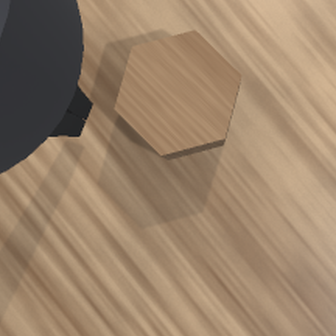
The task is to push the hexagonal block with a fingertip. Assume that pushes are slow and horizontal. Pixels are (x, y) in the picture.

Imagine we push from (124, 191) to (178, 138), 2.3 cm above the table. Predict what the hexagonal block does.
It slides, and turns counterclockwise by about 20° (seen from above).
